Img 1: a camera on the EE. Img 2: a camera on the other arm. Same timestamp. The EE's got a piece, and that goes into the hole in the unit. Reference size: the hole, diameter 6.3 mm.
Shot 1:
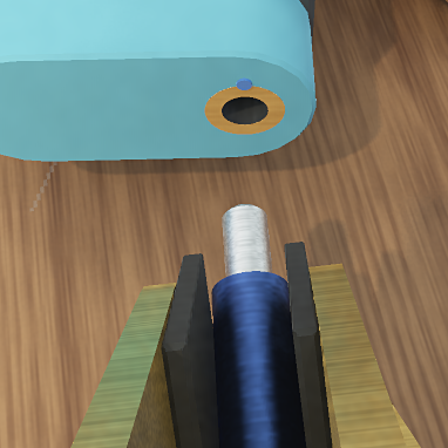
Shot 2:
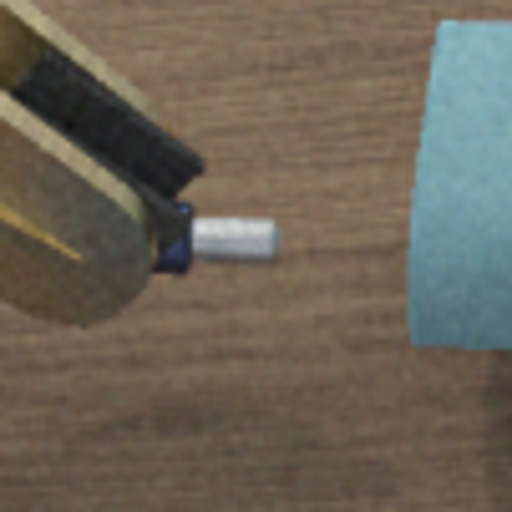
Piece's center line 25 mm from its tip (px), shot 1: (260, 408)

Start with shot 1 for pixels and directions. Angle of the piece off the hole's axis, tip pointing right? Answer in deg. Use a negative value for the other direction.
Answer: -3.2

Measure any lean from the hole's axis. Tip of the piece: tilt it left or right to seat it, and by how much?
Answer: Right by 3.2°
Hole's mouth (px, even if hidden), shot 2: (415, 260)
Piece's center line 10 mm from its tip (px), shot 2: (197, 239)
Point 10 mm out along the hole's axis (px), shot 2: (333, 256)
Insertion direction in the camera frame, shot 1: [-0.02, -0.82, 0.57]
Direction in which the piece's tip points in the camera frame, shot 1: [-0.08, -0.77, 0.63]
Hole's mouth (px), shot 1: (244, 110)
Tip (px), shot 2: (279, 244)
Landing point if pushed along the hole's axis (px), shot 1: (242, 105)
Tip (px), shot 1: (244, 212)

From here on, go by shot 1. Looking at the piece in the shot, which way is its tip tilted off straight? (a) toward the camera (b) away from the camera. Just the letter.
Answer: b

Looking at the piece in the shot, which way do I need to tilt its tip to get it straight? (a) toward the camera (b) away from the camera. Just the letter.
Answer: a
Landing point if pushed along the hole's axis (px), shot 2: (415, 251)
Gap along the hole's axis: 16.6 mm

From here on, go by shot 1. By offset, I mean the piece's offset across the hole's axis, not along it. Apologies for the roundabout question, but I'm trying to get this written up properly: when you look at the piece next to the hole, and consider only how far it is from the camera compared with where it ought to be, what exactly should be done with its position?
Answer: Move it farther from the camera

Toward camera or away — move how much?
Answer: 1.3 mm away from the camera.

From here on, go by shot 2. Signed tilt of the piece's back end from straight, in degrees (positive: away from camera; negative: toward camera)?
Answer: -5.2°

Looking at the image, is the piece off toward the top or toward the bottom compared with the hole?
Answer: It's off toward the top of the image.
